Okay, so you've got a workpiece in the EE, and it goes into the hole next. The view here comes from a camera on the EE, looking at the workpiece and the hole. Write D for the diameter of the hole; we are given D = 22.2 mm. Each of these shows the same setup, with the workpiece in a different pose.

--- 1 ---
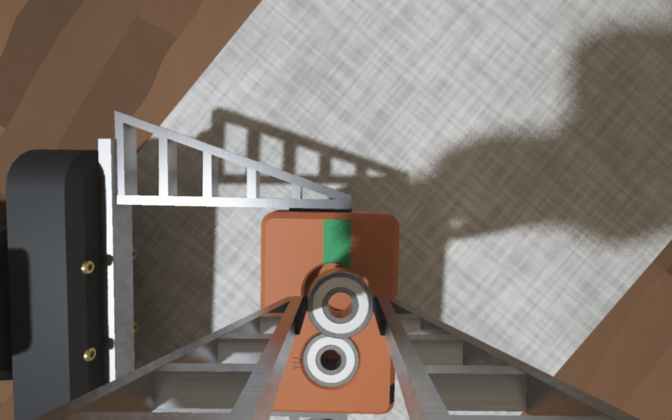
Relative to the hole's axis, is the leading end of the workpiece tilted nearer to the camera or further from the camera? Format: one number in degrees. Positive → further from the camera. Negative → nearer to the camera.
4
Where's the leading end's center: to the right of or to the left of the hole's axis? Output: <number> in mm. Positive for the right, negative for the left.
2.5
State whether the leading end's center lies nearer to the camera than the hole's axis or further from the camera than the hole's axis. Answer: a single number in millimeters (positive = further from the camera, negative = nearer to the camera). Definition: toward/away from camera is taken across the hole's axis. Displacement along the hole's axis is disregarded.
-1.3
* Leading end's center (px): (338, 298)

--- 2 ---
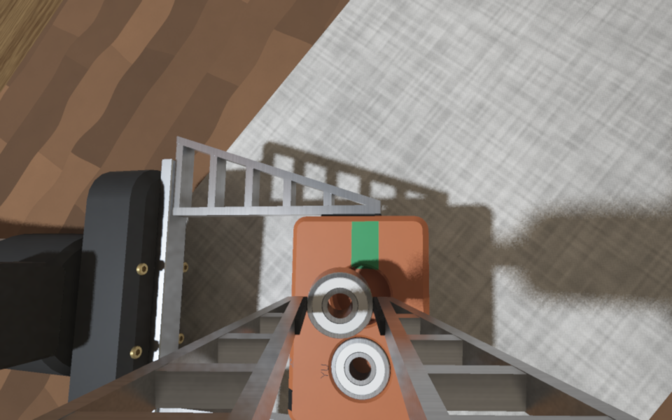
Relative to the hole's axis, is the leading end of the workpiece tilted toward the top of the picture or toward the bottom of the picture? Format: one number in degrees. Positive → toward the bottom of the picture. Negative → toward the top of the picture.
-9
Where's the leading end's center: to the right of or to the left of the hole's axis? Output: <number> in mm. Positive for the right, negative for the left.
-5.7
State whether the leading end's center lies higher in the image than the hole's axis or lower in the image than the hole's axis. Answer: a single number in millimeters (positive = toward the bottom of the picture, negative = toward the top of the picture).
-0.1
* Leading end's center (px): (340, 298)

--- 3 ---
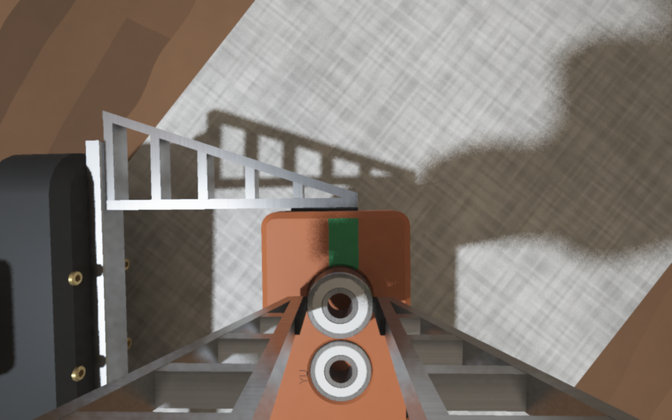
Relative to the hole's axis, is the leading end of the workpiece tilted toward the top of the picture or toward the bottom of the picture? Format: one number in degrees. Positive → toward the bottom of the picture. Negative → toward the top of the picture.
0
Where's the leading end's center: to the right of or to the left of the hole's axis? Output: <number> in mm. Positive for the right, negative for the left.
0.0
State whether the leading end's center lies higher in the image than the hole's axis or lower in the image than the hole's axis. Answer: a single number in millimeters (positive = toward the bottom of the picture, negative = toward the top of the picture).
0.0
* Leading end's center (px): (340, 298)

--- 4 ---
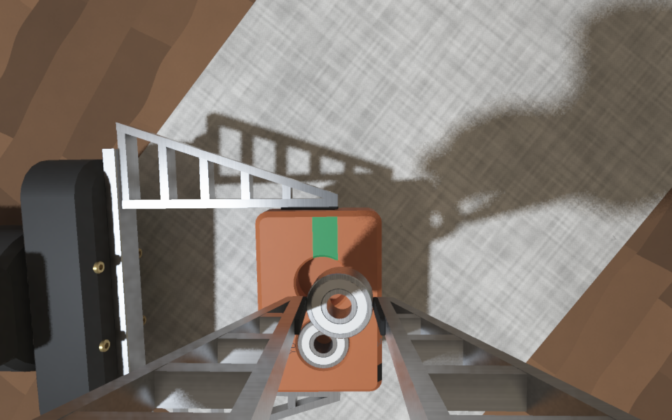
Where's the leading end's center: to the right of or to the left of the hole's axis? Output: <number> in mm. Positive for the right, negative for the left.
7.8
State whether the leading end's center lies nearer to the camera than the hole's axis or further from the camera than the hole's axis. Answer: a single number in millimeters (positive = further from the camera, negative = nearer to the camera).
-3.2
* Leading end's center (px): (341, 297)
